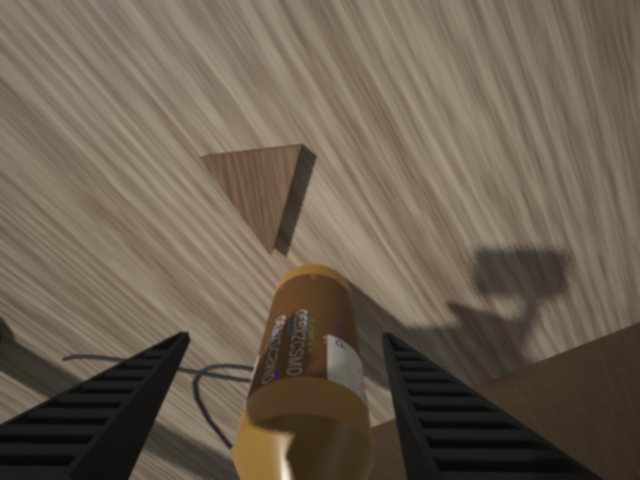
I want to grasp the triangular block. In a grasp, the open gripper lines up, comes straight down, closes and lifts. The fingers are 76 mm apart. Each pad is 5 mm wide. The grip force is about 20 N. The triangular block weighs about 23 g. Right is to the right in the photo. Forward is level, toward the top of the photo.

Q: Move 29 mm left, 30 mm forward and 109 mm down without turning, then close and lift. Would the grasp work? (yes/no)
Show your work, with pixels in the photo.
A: Open fingertips: [208, 191] and [316, 190]
Their height above the table: 6 mm
Way in: clear.
The fingers overlap it by 9 mm from their tips.
Width at the pads: 44 mm
Once gripped, the pads press on it about 25° from head-on.
Weight: about 23 g
Center of mass: [259, 187], 2 mm horizontally from the middle of where it's gripped
The pads can hold that.
Answer: yes

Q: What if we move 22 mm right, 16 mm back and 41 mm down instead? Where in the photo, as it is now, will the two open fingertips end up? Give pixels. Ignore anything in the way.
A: [266, 305] and [405, 305]

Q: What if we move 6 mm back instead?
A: [192, 348] and [380, 349]

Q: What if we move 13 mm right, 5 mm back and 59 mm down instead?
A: [256, 270] and [385, 270]

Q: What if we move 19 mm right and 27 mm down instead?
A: [252, 295] and [410, 296]

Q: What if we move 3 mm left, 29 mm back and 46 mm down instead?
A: [227, 317] and [357, 317]

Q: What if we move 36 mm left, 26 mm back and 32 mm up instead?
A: [55, 461] and [281, 464]

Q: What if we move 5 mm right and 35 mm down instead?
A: [229, 286] and [379, 286]

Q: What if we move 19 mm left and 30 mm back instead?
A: [158, 388] and [330, 389]
